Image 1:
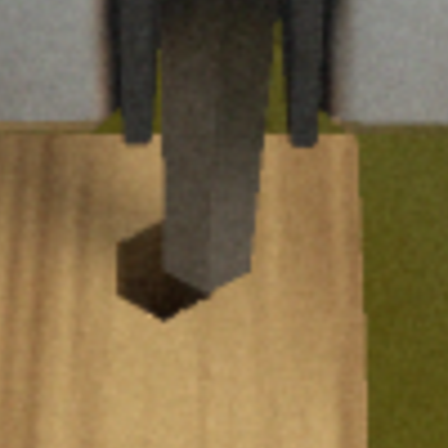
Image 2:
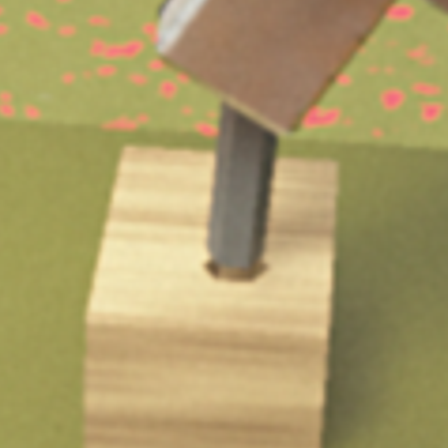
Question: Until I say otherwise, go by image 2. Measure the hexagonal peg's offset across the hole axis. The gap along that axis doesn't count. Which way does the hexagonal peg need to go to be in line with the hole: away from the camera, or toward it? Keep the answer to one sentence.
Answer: It needs to go away from the camera.
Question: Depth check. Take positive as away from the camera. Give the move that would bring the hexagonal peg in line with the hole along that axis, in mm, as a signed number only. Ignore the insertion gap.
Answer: +3.5
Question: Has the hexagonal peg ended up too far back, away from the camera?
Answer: No
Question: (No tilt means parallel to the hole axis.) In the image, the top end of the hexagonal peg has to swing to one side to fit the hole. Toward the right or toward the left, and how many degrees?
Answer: Toward the left, 3.3°
